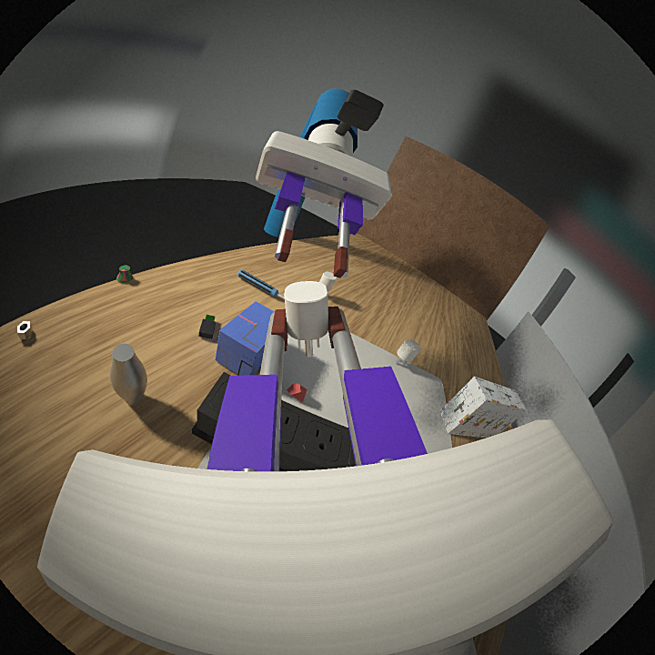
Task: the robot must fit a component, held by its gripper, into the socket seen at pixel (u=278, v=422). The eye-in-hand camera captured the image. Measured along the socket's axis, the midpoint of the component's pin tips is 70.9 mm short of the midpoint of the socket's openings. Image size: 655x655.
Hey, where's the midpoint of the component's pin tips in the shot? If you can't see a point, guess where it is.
[309, 350]

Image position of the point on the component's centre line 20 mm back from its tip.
[307, 324]

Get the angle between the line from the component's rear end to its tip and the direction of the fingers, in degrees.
90

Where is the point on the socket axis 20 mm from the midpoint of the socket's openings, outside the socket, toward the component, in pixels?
[285, 409]

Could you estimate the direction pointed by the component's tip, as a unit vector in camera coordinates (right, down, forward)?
[0.01, 0.85, 0.53]

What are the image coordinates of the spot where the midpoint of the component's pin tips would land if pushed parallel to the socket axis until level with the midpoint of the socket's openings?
[280, 407]

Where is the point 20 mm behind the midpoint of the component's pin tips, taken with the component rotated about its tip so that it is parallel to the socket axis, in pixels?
[320, 327]

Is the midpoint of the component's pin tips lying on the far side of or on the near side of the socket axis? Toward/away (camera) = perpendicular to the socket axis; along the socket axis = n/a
far side

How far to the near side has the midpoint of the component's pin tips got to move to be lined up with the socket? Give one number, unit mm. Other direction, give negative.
+14

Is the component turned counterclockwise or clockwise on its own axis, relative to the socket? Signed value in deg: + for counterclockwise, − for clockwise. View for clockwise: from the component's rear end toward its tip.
+16

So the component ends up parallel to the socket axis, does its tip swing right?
no

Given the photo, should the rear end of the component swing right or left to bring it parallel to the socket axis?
right
